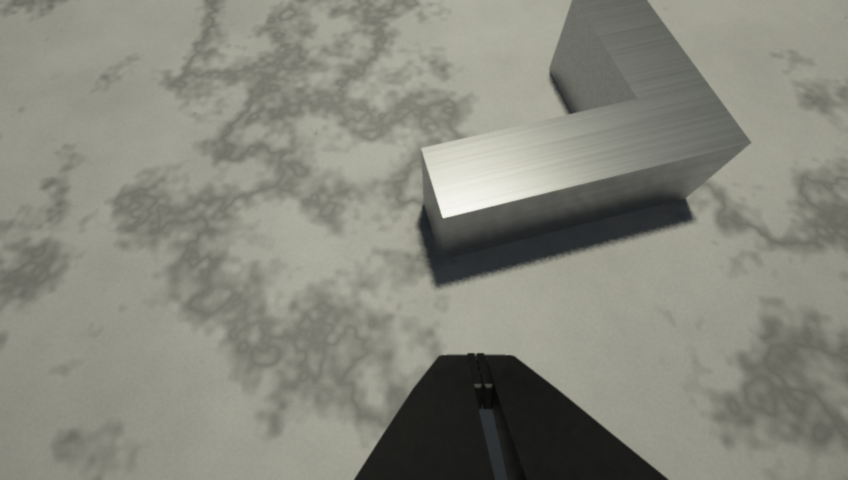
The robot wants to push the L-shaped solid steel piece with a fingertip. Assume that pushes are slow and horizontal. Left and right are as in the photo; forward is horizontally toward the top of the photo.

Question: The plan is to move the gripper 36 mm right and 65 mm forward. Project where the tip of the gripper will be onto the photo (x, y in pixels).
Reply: (584, 139)

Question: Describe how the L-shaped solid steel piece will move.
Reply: It slides, and turns clockwise by about 15° (seen from above).
